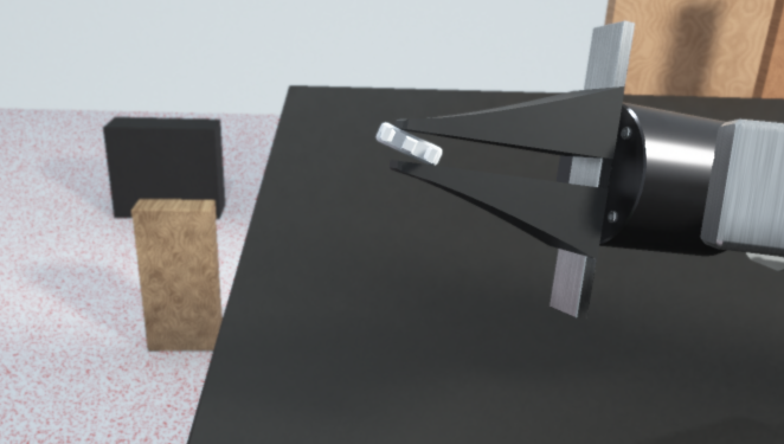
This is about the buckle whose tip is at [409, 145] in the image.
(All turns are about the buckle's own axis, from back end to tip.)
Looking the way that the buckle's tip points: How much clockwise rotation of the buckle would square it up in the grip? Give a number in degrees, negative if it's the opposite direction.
17
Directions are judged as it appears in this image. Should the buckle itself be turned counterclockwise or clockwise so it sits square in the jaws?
counterclockwise
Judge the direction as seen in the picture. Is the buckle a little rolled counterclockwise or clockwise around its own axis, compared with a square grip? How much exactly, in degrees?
clockwise, 17°
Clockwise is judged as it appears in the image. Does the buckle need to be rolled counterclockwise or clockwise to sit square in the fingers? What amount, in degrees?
counterclockwise, 17°
